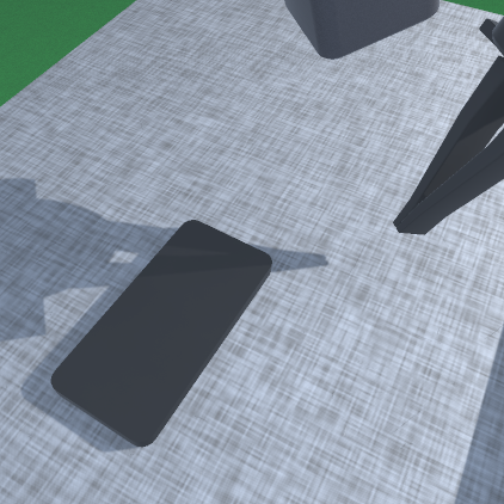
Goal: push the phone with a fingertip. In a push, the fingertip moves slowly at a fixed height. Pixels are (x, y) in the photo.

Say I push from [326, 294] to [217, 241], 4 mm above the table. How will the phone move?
It slides, and turns counterclockwise by about 30° (seen from above).
